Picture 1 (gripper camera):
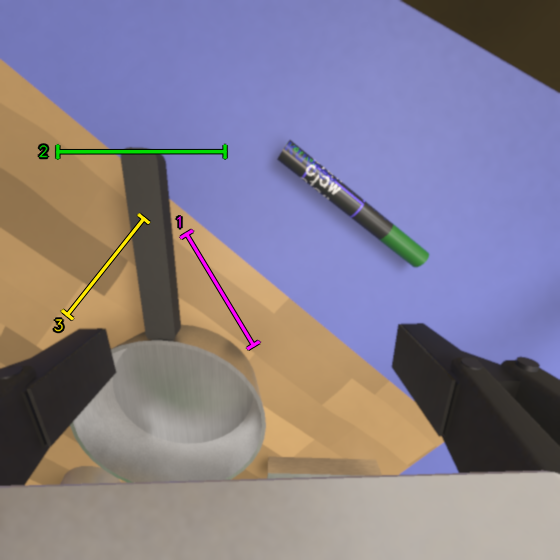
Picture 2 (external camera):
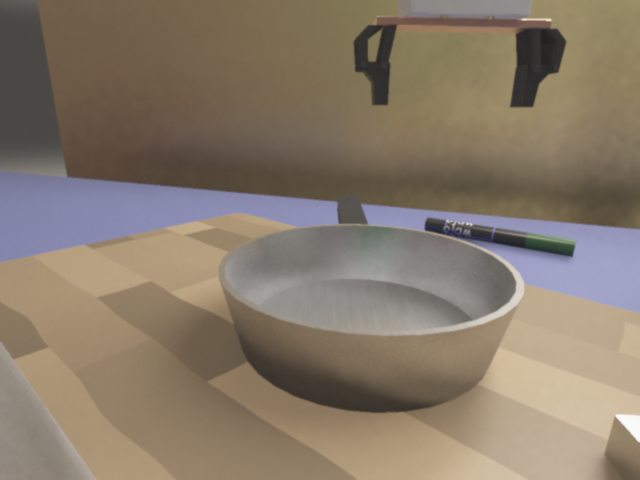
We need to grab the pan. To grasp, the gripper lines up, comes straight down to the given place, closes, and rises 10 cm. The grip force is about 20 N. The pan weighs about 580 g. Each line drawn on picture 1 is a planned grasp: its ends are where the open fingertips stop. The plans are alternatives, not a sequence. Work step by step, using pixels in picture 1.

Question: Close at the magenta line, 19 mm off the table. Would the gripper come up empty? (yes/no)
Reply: Open fingertips: (186, 234) and (253, 345)
Way in: a finger hits the pan at (165, 243).
Answer: yes

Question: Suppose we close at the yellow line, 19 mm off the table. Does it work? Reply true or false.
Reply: Open fingertips: (67, 314) and (143, 218)
Way in: a finger hits the pan at (129, 221).
Answer: false
